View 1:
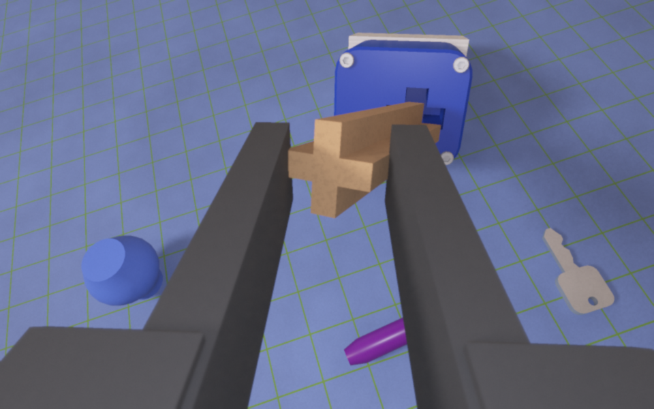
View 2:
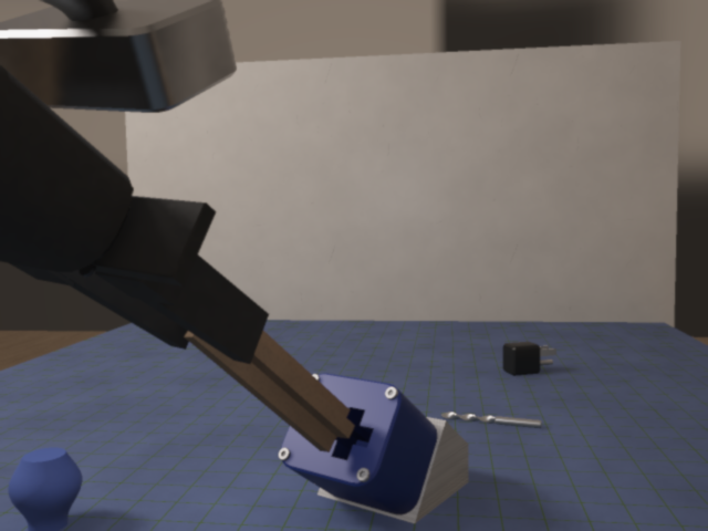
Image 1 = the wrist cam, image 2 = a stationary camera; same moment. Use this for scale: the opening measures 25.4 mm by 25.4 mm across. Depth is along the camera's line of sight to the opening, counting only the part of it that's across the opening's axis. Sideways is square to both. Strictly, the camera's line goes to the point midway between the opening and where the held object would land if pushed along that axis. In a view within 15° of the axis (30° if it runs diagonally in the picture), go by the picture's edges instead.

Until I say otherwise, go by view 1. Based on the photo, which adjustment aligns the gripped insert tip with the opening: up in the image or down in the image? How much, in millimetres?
2.8 mm up
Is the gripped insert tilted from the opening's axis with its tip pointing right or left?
Right
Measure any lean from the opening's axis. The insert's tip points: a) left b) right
b
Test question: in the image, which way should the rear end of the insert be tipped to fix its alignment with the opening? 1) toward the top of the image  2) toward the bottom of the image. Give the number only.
2
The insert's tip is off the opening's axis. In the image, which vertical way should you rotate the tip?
Up
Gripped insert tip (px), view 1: (412, 129)
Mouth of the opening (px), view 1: (414, 117)
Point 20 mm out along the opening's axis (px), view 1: (413, 129)
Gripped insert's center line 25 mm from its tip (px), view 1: (397, 137)
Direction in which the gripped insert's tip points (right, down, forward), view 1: [0.42, -0.27, 0.87]
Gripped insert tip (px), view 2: (335, 430)
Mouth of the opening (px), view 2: (348, 433)
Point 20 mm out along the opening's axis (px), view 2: (327, 416)
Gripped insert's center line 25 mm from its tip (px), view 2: (301, 400)
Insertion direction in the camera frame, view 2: [0.47, 0.55, 0.69]
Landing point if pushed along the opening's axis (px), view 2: (346, 438)
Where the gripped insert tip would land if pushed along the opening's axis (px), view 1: (413, 123)
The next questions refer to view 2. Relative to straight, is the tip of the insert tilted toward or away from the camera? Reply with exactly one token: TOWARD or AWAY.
TOWARD
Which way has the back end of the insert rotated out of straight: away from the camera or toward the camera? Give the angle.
Away from the camera, 15°
